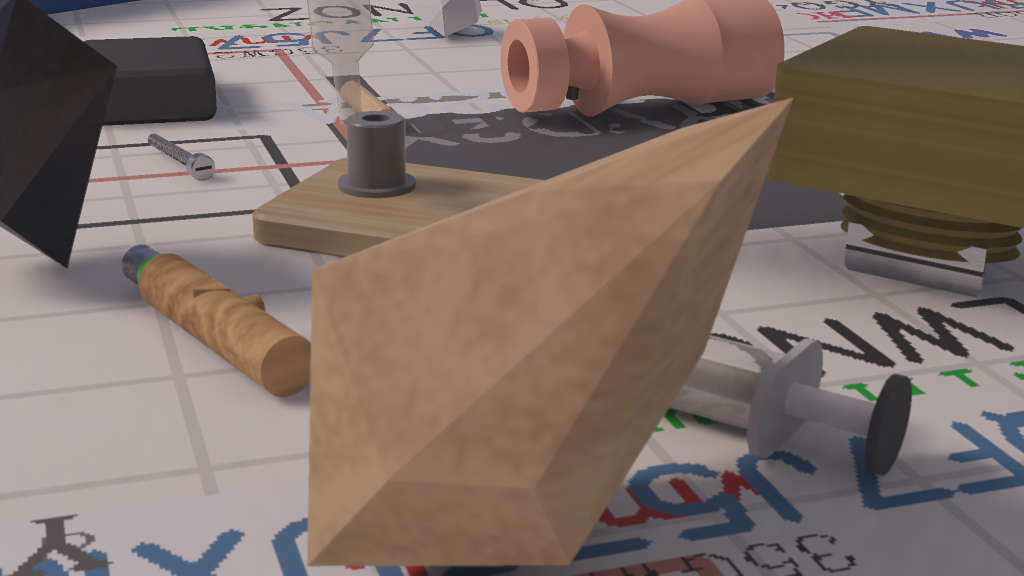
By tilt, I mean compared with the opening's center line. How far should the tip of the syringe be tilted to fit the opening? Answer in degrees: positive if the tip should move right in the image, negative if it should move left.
-5°

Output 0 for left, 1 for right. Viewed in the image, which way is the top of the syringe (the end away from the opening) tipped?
0

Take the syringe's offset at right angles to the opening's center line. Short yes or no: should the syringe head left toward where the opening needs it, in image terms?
No

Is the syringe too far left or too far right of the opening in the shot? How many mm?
Left, 4.8 mm

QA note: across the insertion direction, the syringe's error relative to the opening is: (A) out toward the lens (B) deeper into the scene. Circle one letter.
A

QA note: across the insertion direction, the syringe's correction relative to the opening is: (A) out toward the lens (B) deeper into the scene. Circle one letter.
B

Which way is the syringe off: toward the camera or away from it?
Toward the camera, 9.2 mm.
